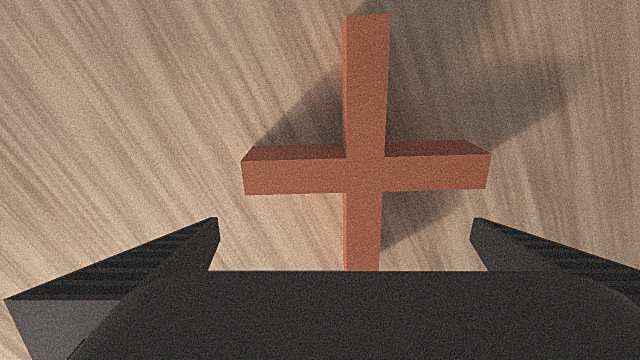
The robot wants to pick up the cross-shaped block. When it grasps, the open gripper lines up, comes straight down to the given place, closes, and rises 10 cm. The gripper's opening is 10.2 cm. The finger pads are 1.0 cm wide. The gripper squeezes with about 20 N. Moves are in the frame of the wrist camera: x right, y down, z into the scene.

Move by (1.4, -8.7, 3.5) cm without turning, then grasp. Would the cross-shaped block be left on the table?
No.
